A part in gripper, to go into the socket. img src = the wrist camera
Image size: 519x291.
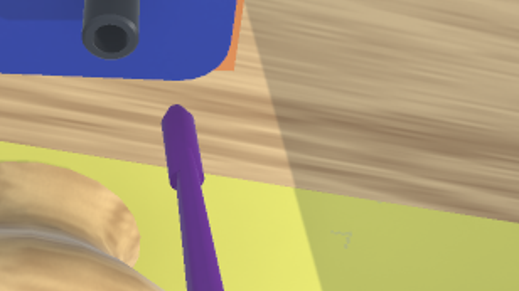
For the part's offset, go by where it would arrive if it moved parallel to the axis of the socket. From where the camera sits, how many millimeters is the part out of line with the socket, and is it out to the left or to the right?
7.8 mm, to the right
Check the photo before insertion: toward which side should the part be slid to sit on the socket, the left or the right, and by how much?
The left, 7.8 mm
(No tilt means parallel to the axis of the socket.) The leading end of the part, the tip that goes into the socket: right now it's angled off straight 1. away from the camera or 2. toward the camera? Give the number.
2
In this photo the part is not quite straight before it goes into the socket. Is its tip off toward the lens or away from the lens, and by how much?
Toward the lens, 2.6°
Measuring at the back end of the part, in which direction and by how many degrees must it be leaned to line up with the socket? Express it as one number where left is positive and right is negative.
+4.9°
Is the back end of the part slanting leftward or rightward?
It slants rightward.
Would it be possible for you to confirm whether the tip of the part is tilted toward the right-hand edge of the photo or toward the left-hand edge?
It is tilted toward the left-hand edge.
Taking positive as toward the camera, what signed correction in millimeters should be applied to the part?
+2.0 mm
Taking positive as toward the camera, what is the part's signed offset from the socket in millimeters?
-2.0 mm
